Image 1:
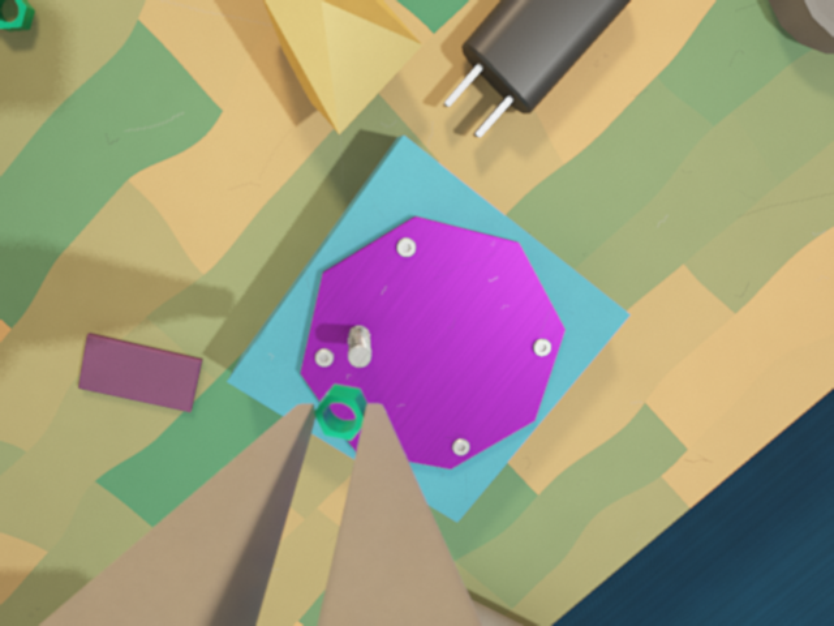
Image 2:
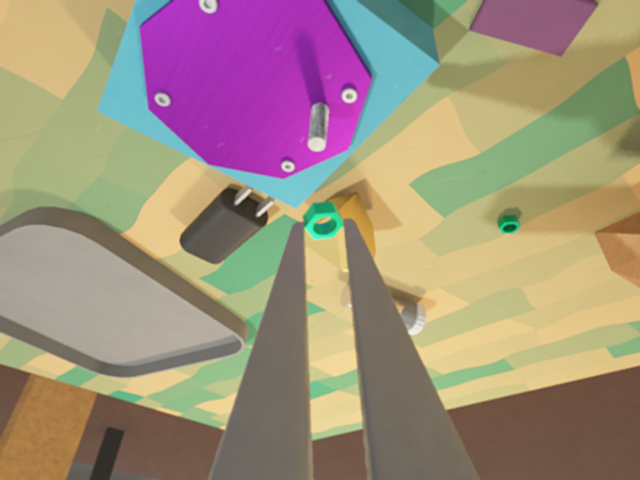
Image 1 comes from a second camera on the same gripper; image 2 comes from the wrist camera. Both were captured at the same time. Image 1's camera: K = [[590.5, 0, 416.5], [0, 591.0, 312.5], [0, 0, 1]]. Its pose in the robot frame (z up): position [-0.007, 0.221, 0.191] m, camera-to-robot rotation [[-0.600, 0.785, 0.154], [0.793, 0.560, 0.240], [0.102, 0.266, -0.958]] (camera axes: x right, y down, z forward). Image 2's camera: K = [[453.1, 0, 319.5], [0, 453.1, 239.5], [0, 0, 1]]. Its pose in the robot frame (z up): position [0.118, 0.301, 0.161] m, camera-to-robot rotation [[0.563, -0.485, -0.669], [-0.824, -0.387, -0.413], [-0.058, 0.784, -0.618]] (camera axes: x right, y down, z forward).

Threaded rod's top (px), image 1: (359, 356)
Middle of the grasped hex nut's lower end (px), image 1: (345, 405)
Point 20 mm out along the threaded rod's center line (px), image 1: (360, 386)
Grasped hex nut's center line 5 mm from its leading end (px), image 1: (339, 417)
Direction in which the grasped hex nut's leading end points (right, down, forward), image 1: [0.15, -0.34, 0.93]
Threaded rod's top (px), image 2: (316, 144)
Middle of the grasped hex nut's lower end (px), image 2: (321, 214)
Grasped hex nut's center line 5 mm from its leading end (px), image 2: (324, 226)
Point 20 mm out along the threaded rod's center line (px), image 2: (312, 188)
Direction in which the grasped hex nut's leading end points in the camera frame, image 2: [-0.19, -0.71, 0.68]
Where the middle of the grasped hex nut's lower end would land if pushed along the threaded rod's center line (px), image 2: (326, 144)
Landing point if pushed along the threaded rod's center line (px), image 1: (347, 357)

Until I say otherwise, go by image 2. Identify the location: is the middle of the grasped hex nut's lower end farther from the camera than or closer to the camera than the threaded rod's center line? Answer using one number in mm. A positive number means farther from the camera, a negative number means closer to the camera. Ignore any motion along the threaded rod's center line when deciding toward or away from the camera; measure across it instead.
-0.4

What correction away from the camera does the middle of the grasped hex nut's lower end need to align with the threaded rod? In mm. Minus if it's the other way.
0.4

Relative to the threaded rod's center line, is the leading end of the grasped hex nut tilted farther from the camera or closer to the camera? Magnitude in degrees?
Farther, 6°

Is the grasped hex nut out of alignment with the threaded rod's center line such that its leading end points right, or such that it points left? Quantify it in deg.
Left, 14°
